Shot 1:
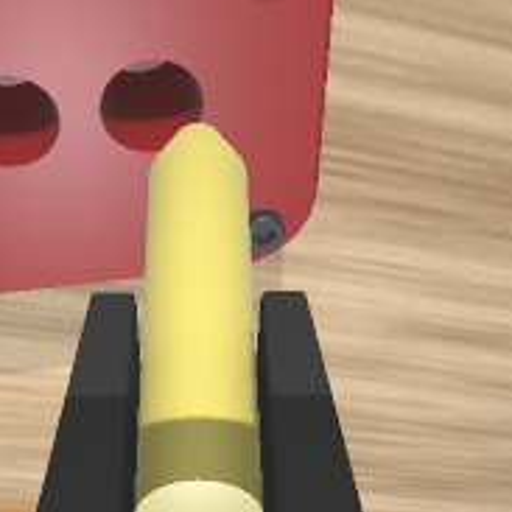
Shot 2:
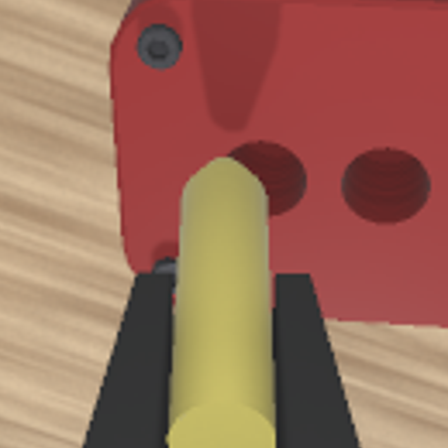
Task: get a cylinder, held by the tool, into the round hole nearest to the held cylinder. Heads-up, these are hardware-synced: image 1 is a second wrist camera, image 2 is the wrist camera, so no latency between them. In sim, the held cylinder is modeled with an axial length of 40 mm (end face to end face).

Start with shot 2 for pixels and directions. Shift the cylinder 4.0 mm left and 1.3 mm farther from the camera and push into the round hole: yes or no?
No. That move goes the wrong way. Tilt the cylinder's rear end 7 degrees left, pivoting on its tip. Shift the cylinder 4.0 mm right and 1.3 mm farther from the camera. Then push it straight in.
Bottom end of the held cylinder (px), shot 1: (197, 143)
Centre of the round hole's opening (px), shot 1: (151, 107)
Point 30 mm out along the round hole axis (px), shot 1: (195, 357)
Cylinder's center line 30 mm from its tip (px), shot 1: (198, 403)
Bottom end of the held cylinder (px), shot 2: (224, 174)
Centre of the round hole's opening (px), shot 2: (263, 179)
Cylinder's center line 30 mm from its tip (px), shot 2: (222, 361)
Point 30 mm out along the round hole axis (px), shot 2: (225, 358)
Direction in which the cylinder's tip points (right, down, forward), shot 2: [-0.01, -0.62, 0.79]
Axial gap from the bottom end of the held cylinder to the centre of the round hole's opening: 2.9 mm
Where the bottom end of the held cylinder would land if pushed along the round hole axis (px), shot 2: (228, 160)
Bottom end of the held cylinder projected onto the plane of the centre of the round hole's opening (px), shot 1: (193, 123)
